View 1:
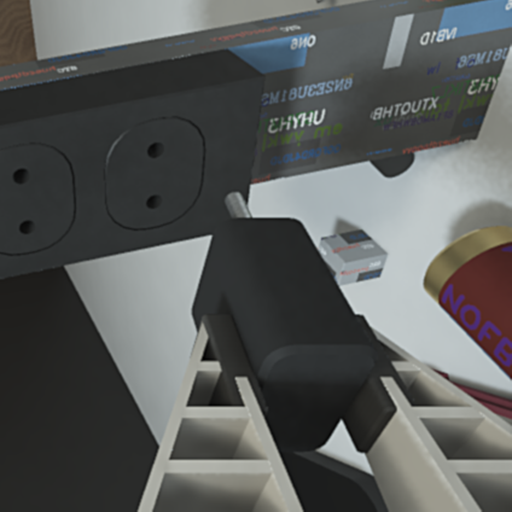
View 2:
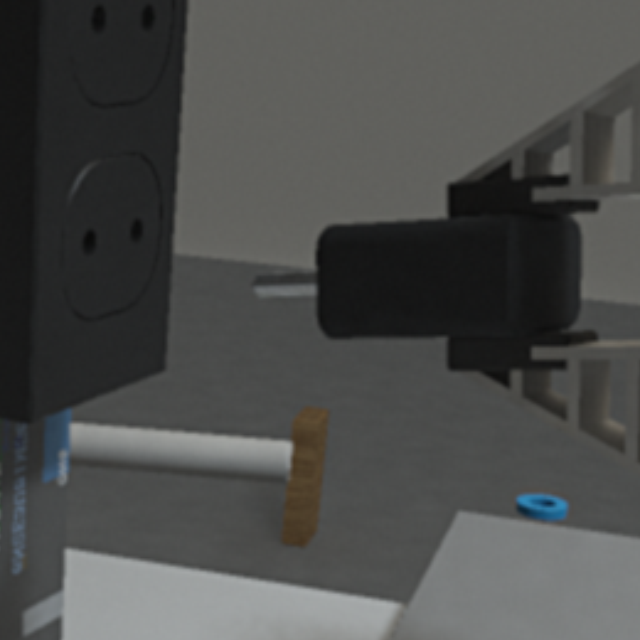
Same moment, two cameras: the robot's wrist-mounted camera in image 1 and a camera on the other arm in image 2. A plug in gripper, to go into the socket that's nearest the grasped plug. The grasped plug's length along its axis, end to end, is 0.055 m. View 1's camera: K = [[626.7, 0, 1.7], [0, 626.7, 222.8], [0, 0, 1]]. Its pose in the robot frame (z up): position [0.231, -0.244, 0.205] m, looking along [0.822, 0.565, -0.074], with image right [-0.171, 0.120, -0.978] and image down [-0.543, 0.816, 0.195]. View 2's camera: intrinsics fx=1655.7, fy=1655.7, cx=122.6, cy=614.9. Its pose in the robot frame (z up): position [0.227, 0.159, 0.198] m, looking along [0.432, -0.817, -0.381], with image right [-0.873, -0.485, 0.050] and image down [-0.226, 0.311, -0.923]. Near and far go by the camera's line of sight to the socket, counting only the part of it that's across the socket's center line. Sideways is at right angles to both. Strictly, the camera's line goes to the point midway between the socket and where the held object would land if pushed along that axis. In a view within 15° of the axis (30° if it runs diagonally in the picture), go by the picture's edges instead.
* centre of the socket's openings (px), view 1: (154,176)
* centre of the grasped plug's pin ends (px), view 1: (224,226)
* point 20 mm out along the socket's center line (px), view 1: (180,211)
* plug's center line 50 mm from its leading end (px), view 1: (292,386)
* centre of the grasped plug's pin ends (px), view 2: (281,283)
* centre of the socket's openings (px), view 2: (113,237)
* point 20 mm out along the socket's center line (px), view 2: (200,250)
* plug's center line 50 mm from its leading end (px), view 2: (524,274)
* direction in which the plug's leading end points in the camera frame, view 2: [-0.82, -0.08, 0.56]
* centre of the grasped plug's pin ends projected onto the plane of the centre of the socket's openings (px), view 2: (123,258)
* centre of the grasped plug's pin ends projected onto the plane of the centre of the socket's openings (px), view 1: (170,161)
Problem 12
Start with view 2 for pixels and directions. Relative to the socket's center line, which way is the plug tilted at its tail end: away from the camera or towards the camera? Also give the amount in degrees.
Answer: towards, 5.9°
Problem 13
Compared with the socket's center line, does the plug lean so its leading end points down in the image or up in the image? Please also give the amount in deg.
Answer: down, 9.5°
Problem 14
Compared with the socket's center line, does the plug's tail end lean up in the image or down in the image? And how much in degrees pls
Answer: up, 9.5°
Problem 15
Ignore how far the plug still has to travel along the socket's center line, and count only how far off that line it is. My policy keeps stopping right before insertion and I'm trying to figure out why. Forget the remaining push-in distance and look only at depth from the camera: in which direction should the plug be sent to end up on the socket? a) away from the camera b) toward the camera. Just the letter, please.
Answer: b
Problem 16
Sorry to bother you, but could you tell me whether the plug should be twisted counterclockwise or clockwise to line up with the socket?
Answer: Counterclockwise
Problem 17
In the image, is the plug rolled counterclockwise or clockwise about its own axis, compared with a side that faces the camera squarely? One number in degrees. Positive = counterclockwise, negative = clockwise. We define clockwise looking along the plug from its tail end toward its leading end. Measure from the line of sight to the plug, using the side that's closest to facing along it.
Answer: 0.5
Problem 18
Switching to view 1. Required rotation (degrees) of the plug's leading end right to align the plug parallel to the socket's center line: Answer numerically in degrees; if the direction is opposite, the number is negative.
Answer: -10.9
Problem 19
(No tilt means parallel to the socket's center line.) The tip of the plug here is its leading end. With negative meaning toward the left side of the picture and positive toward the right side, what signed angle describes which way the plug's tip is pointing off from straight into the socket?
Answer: +10.9°
